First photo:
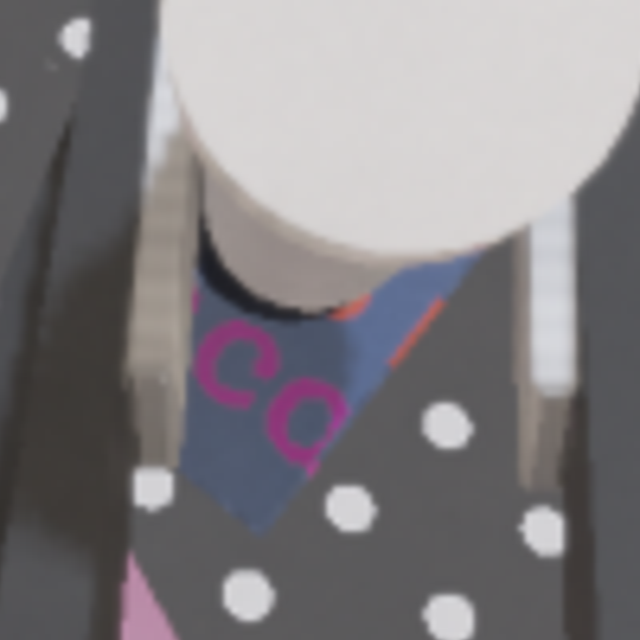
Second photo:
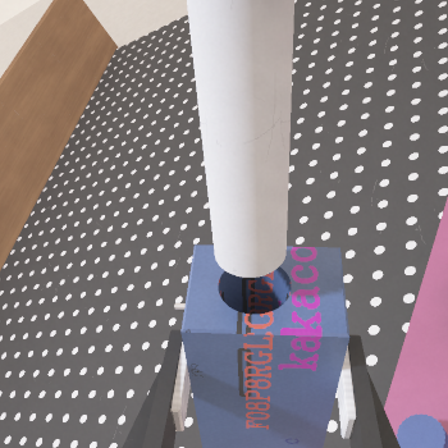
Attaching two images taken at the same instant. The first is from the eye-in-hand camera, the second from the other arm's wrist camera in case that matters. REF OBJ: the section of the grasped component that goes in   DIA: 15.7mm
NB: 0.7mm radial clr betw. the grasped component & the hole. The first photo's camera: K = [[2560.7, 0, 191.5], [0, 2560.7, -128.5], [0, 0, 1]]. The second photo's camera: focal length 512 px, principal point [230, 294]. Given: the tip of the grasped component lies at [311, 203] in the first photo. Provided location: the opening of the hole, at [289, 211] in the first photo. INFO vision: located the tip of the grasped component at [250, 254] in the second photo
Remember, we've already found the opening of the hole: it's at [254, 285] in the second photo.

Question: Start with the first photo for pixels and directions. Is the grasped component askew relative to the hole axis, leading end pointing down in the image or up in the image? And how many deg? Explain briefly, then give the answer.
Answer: Leading end at [311, 203]
50 mm back along its center line: [347, 129]
If it were straight, that would be at [313, 129]
The difference has a component of 0.2 px down in the image
At about 18.17 px/mm, that's 0.2 / 18.17 = 0.0 mm
Its rear end leans asin(0.0 / 50) = 0° that way
Answer: 0°
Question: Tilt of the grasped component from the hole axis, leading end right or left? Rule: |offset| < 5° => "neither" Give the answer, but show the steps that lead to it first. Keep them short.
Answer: Leading end at [311, 203]
50 mm back along its center line: [347, 129]
If it were straight, that would be at [313, 129]
The difference has a component of 33.8 px right
At about 18.21 px/mm, that's 33.8 / 18.21 = 1.9 mm
Its rear end leans asin(1.9 / 50) = 2° that way, so its leading end points left
Answer: neither
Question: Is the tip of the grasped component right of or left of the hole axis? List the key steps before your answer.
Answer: Leading end at [311, 203], hole at [289, 211]
Gap along the axis ≈ 8.7 mm
Pushed straight in, it lands at [310, 212]
Its miss has a component of 21.5 px right
Scale that way ≈ 12.93 px/mm
Offset = 21.5 / 12.93 = 1.7 mm
Answer: Right
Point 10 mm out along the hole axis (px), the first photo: [288, 200]
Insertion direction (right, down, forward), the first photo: [0.04, 0.21, 0.98]
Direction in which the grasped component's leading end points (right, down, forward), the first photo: [0.01, 0.21, 0.98]
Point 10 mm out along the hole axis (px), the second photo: [254, 255]
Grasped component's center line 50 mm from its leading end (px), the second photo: [240, 9]
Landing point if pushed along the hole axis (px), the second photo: [250, 281]
